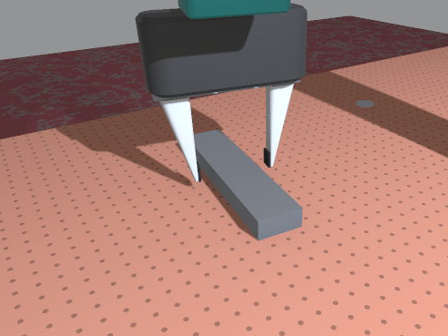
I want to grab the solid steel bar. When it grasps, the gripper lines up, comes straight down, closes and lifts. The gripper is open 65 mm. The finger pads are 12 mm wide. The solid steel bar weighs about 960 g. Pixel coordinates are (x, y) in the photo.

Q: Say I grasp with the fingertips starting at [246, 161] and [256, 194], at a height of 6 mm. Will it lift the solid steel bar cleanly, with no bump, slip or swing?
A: No
